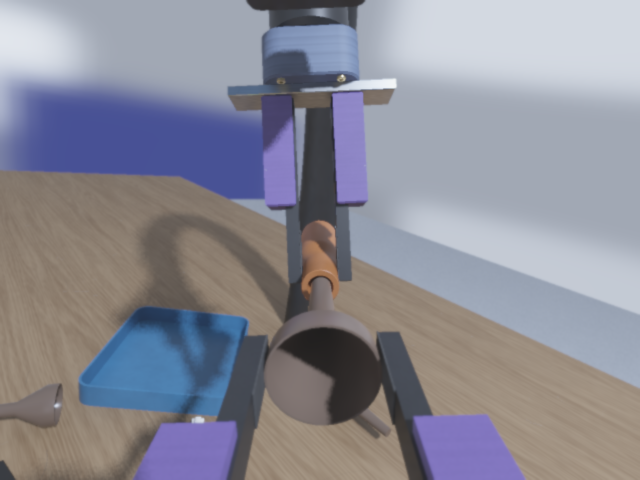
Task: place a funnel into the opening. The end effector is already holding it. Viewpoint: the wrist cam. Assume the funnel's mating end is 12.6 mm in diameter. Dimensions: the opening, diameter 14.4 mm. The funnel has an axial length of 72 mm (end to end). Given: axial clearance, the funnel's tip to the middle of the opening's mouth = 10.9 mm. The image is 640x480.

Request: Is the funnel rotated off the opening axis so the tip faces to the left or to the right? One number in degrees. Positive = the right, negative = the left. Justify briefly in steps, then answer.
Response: Tip at (320, 286)
50 mm back along its center line: (322, 339)
If it were straight, that would be at (322, 339)
The difference has a component of 0.0 px to the left
At about 2.6 px/mm, that's 0.0 / 2.6 = 0.0 mm
Its back end leans asin(0.0 / 50) = 0° that way
Answer: 0
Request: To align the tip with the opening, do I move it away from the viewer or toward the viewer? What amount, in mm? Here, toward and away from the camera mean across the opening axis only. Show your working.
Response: Tip at (320, 286), opening at (320, 287)
Gap along the axis ≈ 10.9 mm
Pushed straight in, it lands at (320, 278)
Its miss has a component of 9.4 px toward the viewer
Scale that way ≈ 1.7 px/mm
Offset = 9.4 / 1.7 = 5.5 mm
Answer: Away, 5.5 mm
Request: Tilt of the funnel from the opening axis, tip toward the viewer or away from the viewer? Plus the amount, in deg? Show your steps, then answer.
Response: If it were straight, the funnel would be seen about 24° from end-on
It's seen about 24° from end-on
Its back end leans 24 - 24 = 0°
Answer: 0°
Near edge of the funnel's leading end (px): (320, 277)
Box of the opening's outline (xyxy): [307, 275, 333, 299]
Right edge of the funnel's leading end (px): (330, 286)
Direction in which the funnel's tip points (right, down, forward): [-0.01, -0.29, 0.96]
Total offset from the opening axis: 5.5 mm
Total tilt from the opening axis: 0°
